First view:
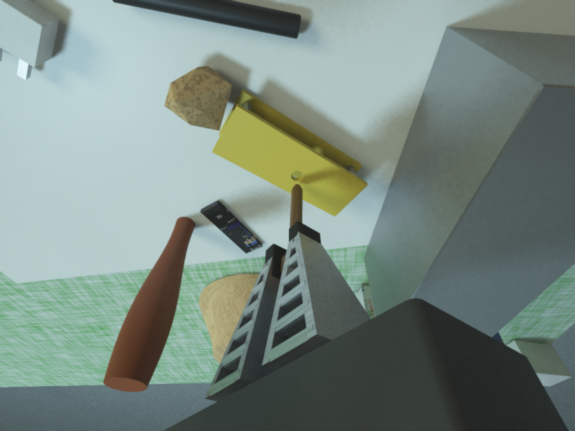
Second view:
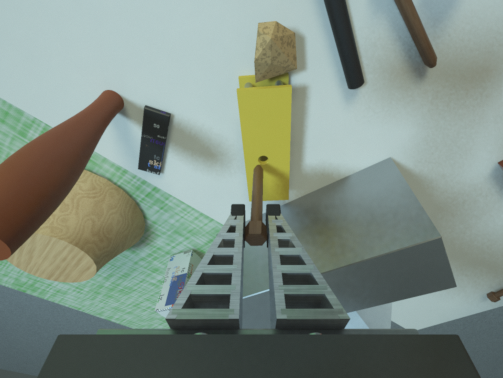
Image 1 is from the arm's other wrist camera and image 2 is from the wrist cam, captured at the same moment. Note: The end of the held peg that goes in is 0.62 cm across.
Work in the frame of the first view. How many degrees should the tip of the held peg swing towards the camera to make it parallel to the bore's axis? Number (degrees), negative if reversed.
-0.7
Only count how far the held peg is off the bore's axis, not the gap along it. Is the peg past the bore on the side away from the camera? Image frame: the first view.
Yes
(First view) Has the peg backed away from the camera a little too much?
Yes
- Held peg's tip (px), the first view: (297, 186)
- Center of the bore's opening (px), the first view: (297, 176)
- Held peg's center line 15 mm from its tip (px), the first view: (296, 204)
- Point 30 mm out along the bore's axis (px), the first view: (297, 212)
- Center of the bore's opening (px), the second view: (263, 160)
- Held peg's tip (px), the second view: (258, 166)
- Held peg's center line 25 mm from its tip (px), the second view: (257, 193)
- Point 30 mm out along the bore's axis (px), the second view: (264, 191)
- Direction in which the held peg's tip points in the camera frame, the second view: [0.04, -0.67, 0.74]
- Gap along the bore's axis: 0.41 cm
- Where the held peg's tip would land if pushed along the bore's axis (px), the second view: (258, 163)
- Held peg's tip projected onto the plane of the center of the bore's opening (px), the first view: (297, 182)
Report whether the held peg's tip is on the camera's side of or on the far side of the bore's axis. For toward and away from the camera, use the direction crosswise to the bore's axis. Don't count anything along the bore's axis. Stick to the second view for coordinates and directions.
Far side
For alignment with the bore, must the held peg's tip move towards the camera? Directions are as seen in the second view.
Yes
